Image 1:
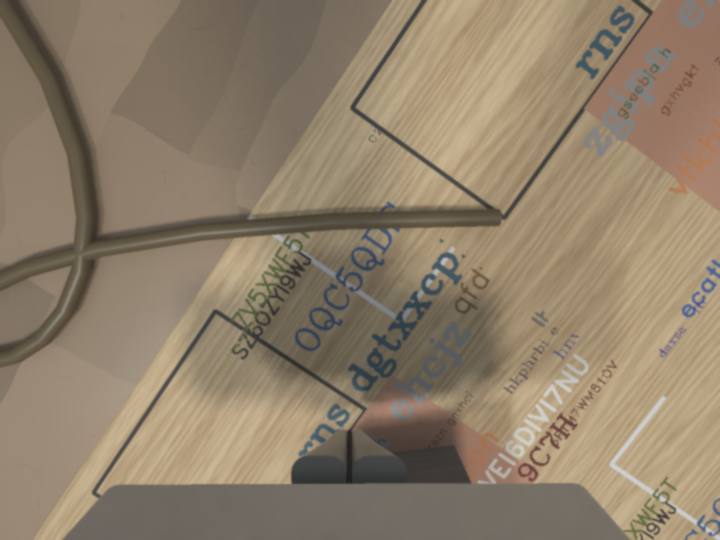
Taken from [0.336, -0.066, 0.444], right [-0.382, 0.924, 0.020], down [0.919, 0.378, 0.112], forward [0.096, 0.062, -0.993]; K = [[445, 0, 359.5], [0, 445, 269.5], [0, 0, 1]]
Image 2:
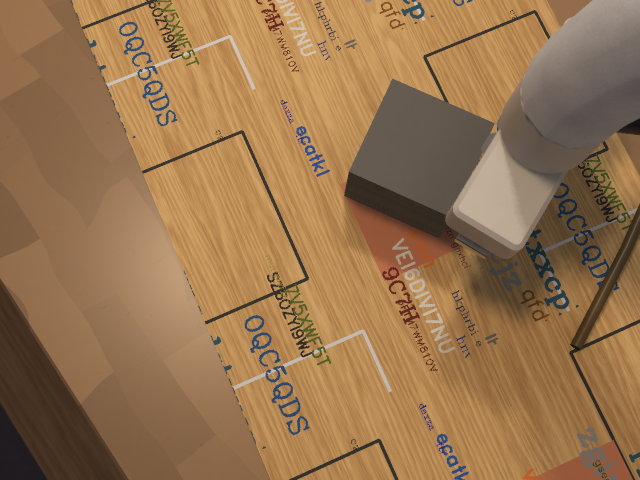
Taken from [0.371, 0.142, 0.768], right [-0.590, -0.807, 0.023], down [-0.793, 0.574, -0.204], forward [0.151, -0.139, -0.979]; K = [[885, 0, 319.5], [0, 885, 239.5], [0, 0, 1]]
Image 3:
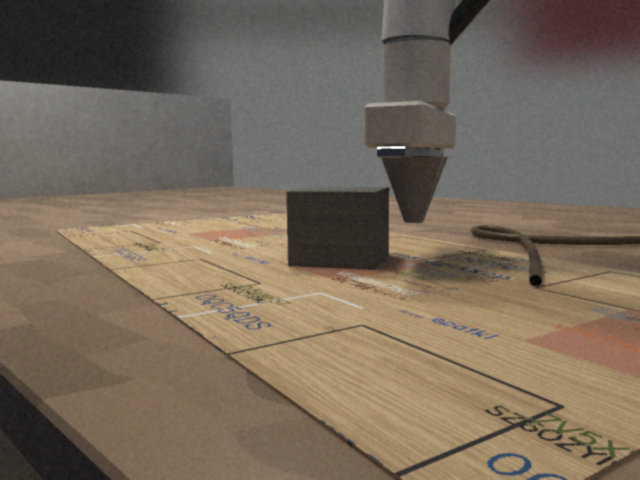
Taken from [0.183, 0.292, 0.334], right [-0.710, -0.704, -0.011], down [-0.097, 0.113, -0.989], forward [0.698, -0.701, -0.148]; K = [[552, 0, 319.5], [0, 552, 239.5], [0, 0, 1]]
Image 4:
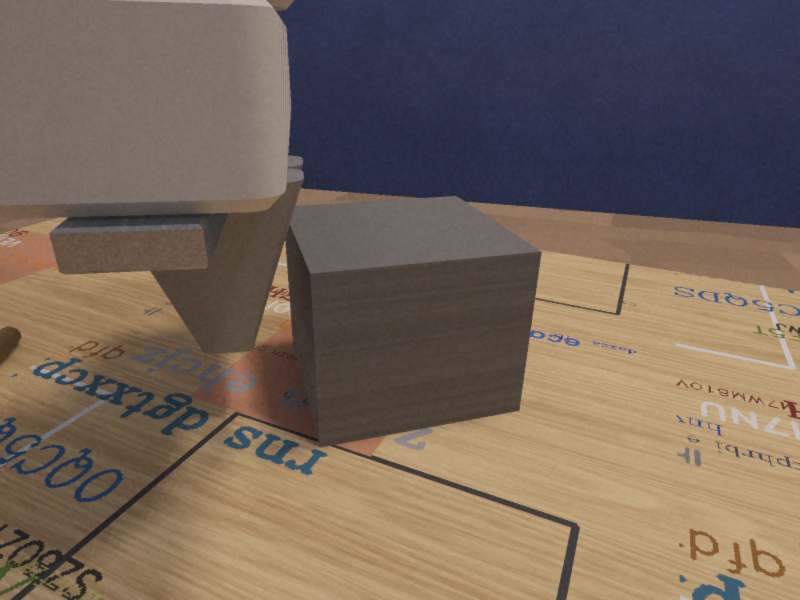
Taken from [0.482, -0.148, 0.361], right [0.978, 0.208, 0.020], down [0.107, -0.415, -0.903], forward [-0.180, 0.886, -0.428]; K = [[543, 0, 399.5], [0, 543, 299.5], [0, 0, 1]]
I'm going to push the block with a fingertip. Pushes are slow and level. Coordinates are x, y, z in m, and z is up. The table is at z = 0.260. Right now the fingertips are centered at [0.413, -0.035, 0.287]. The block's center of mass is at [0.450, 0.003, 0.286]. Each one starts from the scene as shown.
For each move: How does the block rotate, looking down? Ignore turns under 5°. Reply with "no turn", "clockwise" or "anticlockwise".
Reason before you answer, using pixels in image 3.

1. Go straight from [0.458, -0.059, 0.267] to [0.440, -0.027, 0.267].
Center of mass: [340, 224]
Path: [385, 239] to [377, 246]
Looking along the push, its line passes 0.023 m left of the center of mass.
Pushing on the left turns it clockwise.
Answer: clockwise

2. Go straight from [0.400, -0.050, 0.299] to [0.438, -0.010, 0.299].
Center of mass: [340, 224]
Path: [441, 204] to [365, 205]
The line of the push goes through the center of mass.
That leaves almost no lever to turn it.
Answer: no turn
